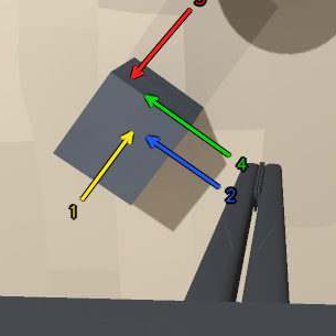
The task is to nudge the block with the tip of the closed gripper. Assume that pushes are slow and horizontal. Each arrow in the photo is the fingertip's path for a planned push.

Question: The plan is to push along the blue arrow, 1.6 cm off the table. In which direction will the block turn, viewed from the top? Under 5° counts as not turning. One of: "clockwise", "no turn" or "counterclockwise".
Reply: no turn
